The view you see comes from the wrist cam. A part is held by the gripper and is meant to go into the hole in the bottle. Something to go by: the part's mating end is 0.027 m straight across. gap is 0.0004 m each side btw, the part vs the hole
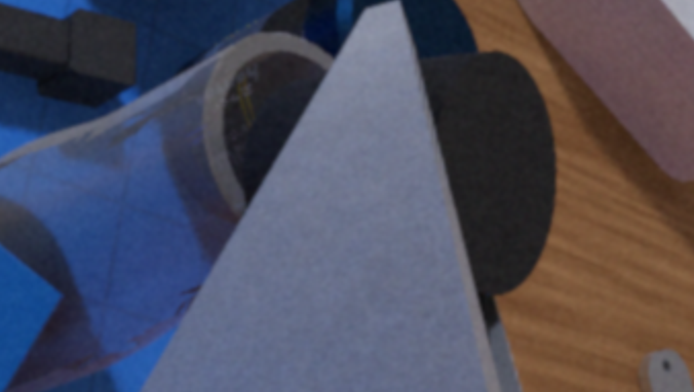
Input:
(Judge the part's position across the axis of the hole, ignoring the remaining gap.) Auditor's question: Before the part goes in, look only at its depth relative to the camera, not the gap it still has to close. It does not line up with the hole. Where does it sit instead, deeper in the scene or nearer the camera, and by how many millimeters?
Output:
Nearer the camera, 8.8 mm
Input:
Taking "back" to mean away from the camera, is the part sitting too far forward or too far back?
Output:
too far forward
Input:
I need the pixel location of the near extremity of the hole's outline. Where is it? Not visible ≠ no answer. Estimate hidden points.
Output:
(233, 173)
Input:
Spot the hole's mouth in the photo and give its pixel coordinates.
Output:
(301, 142)
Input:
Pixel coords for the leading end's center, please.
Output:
(303, 170)
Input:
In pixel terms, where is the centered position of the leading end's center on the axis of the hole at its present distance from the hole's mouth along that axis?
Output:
(333, 127)
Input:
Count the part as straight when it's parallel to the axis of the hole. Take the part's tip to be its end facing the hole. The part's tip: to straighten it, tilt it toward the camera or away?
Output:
Away, by 2°.
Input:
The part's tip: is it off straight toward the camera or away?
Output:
Toward, by 2°.
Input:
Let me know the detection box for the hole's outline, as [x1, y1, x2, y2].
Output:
[222, 51, 372, 240]
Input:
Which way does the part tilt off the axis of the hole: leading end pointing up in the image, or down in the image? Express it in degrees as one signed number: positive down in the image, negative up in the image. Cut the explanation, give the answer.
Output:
-19
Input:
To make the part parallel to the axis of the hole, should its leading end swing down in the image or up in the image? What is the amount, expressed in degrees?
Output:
Down, 19°
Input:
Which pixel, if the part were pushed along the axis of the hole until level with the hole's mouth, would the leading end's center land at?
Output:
(269, 185)
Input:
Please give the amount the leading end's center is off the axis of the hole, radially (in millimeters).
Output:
9.5 mm
